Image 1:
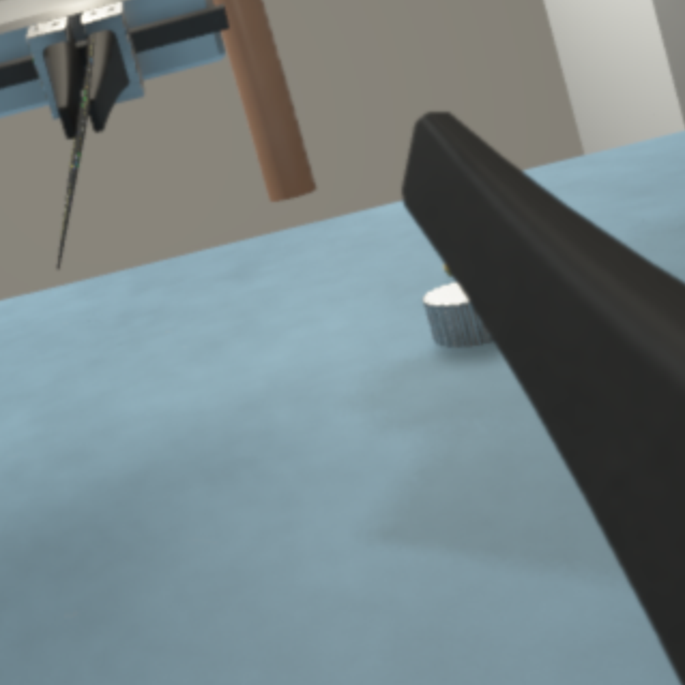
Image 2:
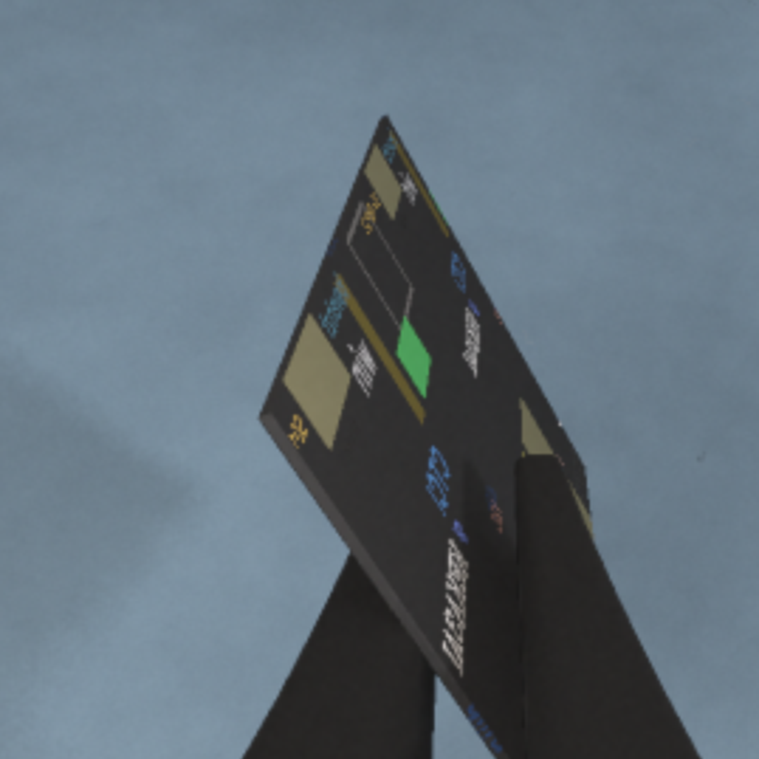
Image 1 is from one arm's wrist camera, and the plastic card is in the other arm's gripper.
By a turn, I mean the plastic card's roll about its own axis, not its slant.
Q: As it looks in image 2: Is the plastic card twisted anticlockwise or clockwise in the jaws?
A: Anticlockwise
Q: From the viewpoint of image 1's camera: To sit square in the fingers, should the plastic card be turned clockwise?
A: No
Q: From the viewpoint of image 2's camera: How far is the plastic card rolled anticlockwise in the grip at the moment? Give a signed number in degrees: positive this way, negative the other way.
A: 26
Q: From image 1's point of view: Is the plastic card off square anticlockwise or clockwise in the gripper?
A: Clockwise
